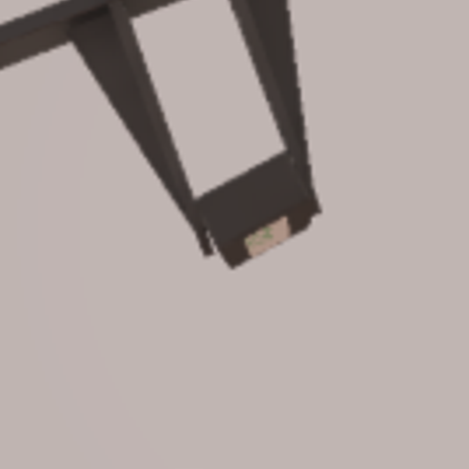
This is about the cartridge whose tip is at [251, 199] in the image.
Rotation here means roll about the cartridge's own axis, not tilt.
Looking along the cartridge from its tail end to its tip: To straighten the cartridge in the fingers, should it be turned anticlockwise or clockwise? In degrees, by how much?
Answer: anticlockwise, 7.6 degrees
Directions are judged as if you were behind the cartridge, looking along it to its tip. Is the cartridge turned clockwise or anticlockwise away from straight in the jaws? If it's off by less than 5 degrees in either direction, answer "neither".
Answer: clockwise
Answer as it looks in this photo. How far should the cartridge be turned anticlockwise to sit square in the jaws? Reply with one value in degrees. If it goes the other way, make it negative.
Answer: -7.6
